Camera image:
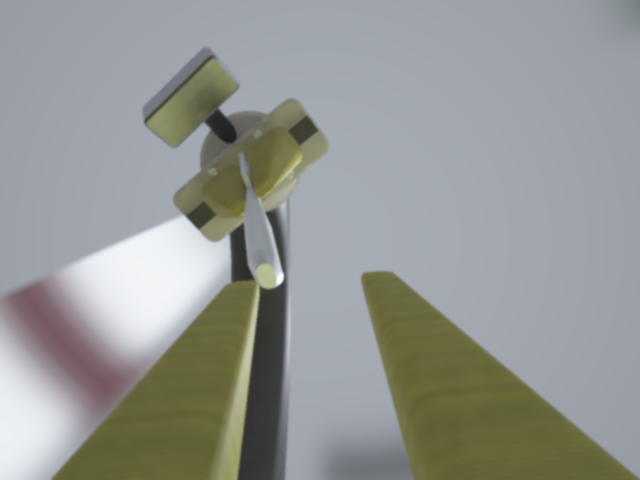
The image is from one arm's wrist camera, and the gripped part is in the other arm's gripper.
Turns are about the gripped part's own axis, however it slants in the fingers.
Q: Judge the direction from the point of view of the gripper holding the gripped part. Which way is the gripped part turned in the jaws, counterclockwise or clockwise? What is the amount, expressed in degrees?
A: 18° counterclockwise
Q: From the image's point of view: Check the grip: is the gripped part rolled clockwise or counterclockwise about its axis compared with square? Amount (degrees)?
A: 18° clockwise
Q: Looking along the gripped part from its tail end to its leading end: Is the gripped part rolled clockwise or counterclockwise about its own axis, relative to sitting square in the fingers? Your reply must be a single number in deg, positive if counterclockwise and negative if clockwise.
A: 18
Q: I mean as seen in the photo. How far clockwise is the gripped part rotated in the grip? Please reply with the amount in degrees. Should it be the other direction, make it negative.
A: 18
